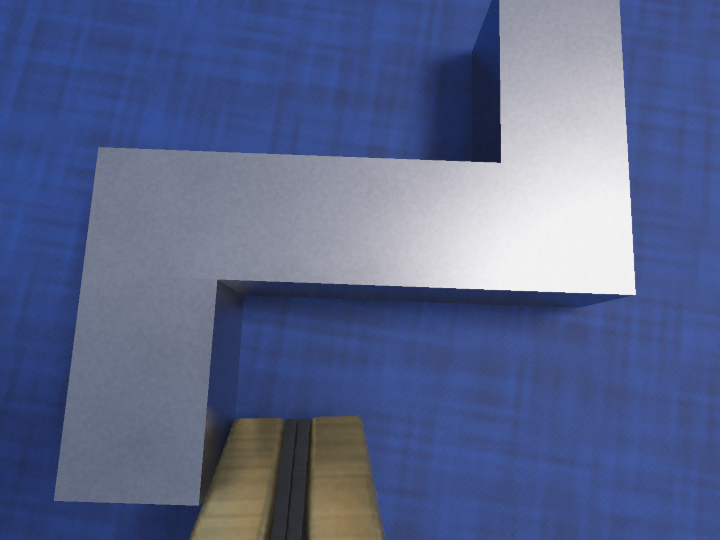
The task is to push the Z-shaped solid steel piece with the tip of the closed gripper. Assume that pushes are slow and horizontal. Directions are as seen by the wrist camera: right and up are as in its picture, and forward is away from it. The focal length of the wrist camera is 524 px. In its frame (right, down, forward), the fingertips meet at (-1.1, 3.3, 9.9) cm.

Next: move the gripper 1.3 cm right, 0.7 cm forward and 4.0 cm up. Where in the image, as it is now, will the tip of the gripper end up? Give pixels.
(368, 234)

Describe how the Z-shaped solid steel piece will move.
It slides along with almost no turn.
